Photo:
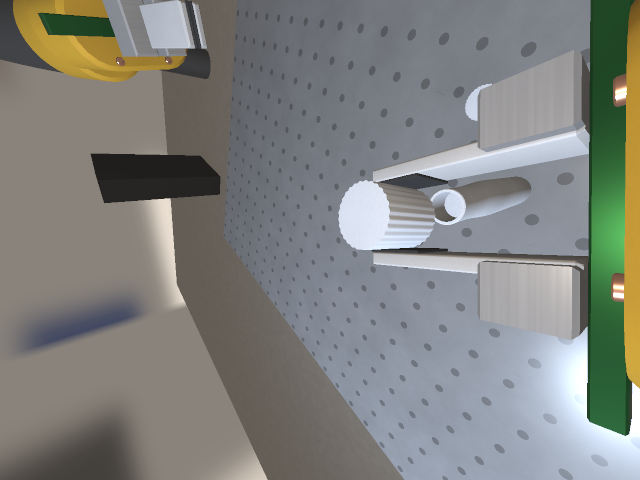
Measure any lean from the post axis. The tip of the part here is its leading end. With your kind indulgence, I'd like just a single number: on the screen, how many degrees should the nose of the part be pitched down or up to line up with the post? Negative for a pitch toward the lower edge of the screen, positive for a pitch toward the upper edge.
+10°

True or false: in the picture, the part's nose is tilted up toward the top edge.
False

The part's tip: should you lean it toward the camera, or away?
away

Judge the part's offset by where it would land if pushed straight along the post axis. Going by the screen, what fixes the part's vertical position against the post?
Bring it higher
